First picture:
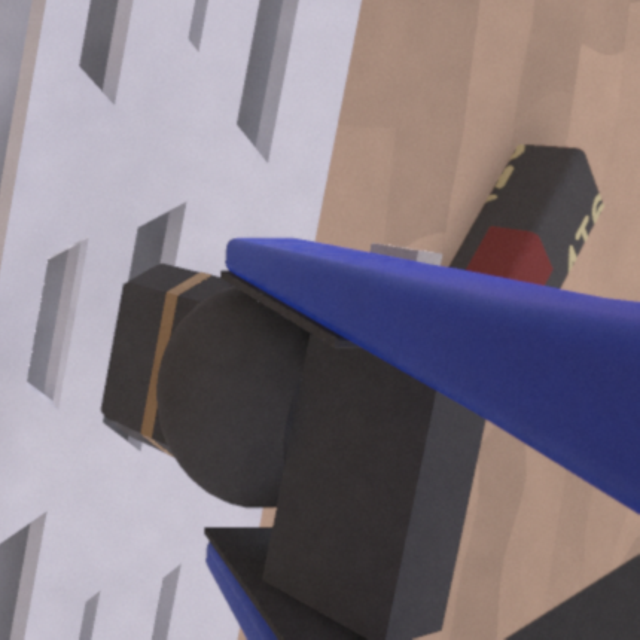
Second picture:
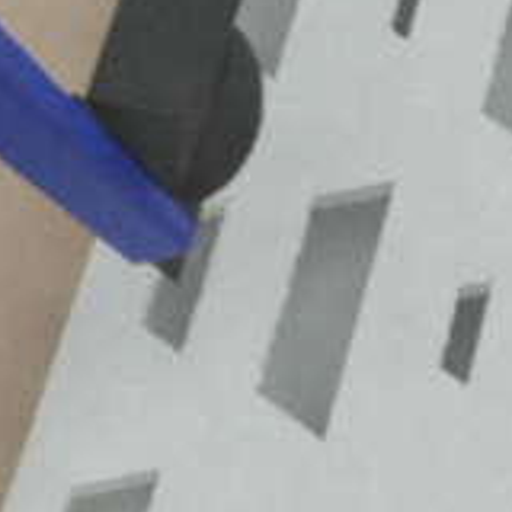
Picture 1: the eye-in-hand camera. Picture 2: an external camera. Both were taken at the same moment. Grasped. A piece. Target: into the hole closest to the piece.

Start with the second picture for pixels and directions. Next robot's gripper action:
It's lined up and straight, so push it straight in.
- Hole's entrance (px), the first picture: (55, 322)
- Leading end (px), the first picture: (125, 348)
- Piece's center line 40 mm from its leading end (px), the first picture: (368, 435)
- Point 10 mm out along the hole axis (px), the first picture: (96, 337)
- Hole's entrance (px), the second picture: (182, 270)
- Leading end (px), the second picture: (180, 206)
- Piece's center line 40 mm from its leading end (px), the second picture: (173, 33)
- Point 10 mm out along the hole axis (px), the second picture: (180, 232)
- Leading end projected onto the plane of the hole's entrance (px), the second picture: (182, 270)
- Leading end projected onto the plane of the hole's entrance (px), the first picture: (55, 322)
